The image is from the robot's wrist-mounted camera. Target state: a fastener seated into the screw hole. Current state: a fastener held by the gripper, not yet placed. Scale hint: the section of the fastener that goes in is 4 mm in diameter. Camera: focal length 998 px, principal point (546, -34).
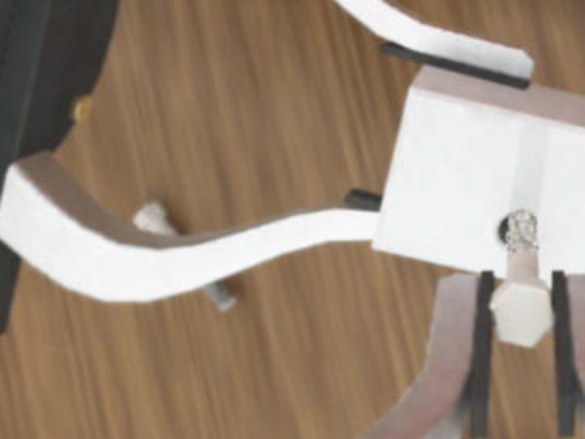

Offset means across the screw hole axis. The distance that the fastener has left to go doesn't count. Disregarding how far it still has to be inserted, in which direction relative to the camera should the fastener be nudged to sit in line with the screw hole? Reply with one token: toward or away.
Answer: away

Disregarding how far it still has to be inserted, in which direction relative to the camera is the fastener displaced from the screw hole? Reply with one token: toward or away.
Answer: toward

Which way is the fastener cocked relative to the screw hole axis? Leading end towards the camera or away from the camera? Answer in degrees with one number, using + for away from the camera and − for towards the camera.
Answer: 0.0
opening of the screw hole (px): (514, 232)
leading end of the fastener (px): (522, 222)
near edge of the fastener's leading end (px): (523, 207)
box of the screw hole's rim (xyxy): [497, 216, 530, 248]
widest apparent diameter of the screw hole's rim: 33 px
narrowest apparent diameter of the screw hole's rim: 32 px
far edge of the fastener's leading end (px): (522, 236)
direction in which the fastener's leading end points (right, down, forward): [-0.02, -0.06, 1.00]
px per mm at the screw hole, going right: 7.4
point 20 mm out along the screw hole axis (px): (512, 288)
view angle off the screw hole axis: 18.2 degrees

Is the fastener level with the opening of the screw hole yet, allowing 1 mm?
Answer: yes
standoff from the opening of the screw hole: 0.1 mm
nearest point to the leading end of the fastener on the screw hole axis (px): (514, 232)
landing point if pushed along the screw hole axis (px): (522, 221)
